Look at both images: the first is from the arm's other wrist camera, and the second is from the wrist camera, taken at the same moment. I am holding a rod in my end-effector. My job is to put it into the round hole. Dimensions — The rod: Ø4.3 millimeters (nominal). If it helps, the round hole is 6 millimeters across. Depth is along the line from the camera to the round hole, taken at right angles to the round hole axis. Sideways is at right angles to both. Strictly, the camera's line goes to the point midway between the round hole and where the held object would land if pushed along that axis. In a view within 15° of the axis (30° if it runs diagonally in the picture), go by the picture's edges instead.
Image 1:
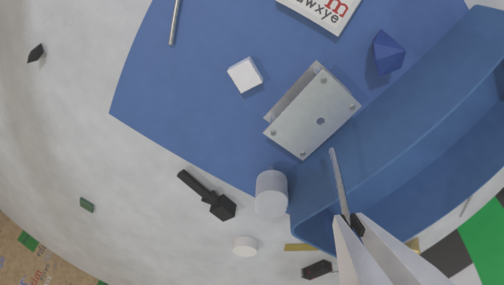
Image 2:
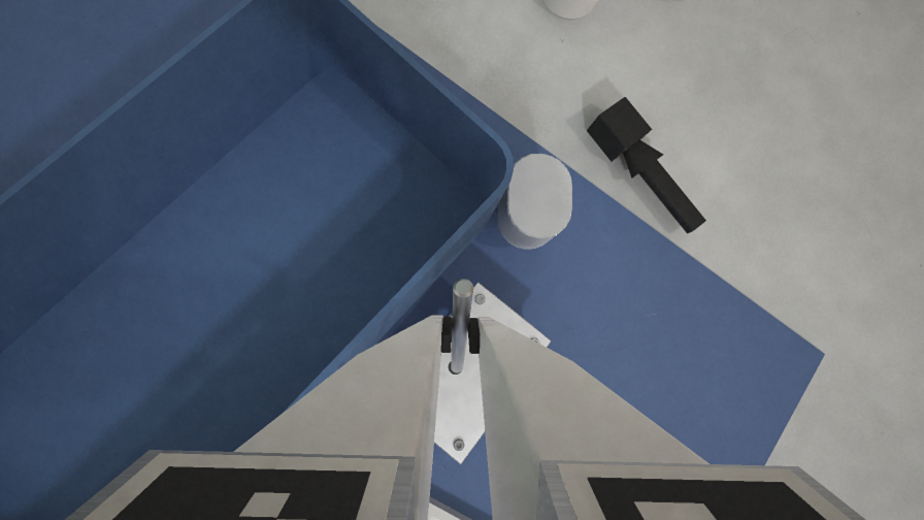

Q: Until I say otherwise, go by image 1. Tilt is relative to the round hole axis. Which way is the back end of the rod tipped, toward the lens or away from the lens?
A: Away from the lens
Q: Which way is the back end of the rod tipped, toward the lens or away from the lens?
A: Away from the lens
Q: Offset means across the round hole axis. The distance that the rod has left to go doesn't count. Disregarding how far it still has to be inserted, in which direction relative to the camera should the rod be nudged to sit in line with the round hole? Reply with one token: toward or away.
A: toward
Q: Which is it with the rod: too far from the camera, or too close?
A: Too far from the camera, 2.5 mm.
